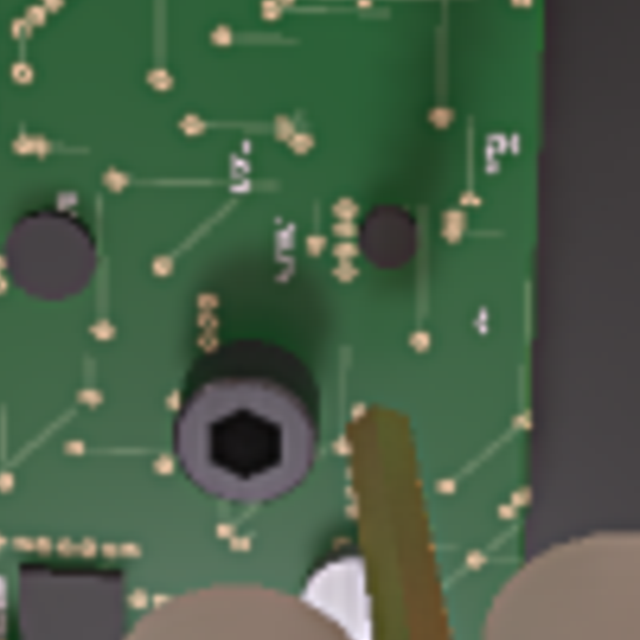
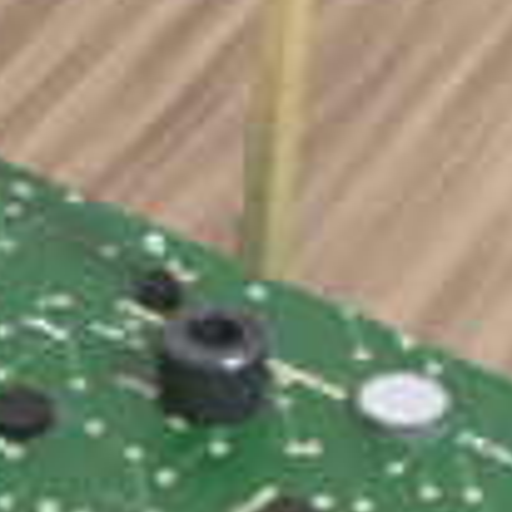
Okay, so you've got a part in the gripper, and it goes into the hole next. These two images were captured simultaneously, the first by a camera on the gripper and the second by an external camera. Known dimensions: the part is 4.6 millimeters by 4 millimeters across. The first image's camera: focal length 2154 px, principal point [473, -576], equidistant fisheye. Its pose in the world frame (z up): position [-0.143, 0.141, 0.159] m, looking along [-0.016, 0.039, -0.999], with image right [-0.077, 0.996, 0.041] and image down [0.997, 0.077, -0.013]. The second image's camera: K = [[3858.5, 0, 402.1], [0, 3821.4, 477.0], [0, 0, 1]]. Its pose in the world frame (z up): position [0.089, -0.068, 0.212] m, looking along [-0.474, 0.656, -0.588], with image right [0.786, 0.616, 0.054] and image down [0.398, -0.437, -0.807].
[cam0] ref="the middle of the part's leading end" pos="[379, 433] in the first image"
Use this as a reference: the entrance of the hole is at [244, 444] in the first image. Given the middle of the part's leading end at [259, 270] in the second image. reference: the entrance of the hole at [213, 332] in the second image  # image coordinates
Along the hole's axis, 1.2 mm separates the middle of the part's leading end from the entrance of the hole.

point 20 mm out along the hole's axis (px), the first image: [223, 599]
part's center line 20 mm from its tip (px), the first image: [404, 592]
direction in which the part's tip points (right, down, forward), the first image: [-0.11, 0.00, 0.99]
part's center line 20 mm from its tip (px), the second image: [279, 60]
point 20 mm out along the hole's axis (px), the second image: [219, 125]
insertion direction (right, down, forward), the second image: [-0.05, 0.81, 0.59]
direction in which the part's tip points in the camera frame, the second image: [-0.10, 0.83, 0.54]
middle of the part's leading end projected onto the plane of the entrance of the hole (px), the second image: [259, 282]
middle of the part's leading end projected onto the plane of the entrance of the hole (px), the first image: [379, 425]
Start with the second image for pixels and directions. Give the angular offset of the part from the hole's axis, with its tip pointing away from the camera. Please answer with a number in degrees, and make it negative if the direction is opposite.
-2.8
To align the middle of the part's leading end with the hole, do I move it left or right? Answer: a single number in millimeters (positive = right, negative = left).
-4
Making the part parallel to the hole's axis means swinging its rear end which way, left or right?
left
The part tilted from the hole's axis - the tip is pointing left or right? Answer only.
left
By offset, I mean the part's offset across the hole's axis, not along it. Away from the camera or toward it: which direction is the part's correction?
Toward the camera.
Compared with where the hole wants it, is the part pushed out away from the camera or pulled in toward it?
Pushed out
